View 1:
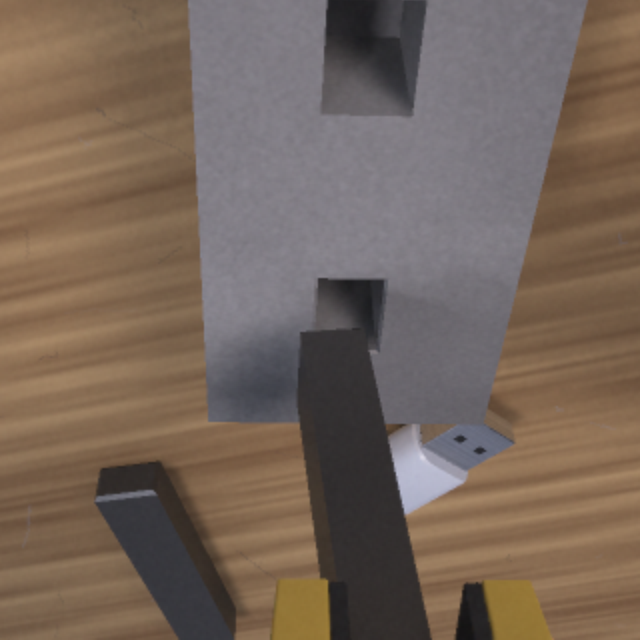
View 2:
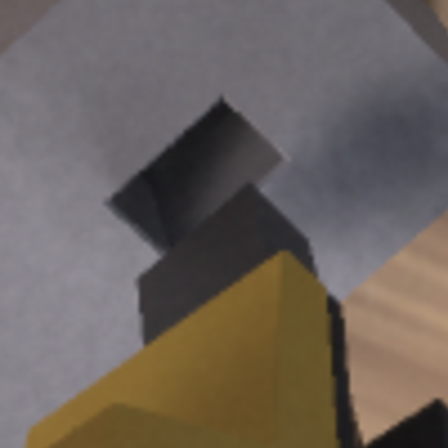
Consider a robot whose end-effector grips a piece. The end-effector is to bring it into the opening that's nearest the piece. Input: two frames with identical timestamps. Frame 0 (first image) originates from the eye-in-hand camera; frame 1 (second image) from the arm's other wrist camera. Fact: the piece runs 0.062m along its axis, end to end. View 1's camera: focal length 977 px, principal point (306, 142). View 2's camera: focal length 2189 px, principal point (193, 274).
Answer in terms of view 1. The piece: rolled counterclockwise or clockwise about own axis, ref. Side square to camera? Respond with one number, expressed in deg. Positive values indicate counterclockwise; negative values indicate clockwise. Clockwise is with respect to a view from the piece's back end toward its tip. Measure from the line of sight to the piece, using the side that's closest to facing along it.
-9
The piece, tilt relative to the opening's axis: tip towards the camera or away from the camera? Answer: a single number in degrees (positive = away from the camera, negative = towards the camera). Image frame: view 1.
1
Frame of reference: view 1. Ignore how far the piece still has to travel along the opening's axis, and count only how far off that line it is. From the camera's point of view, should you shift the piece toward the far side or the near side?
The far side
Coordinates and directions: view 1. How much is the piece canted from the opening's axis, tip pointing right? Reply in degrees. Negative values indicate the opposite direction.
-6
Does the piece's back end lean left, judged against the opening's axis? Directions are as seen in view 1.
no
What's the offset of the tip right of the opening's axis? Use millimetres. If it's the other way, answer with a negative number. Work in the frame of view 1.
-3
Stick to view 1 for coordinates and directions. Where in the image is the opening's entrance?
(348, 317)
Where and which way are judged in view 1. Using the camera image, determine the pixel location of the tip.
(328, 361)
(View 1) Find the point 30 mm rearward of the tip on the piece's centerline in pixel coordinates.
(373, 621)
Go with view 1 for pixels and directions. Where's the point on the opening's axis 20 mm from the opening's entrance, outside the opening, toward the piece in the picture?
(357, 462)
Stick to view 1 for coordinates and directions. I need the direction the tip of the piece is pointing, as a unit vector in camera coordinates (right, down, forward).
[-0.12, -0.61, 0.78]
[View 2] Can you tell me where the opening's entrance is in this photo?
(198, 181)
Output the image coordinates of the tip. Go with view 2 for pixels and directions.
(221, 256)
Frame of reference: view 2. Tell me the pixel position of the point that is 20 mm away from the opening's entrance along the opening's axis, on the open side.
(237, 297)
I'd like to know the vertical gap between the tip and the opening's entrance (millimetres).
8 mm
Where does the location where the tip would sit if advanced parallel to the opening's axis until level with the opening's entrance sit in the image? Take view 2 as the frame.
(207, 212)
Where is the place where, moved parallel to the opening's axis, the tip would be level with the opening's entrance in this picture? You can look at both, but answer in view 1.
(326, 309)
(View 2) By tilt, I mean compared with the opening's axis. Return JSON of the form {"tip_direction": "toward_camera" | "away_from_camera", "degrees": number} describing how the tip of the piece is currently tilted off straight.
{"tip_direction": "away_from_camera", "degrees": 5}
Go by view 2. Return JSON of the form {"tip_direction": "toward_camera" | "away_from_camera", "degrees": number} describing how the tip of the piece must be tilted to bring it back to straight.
{"tip_direction": "toward_camera", "degrees": 5}
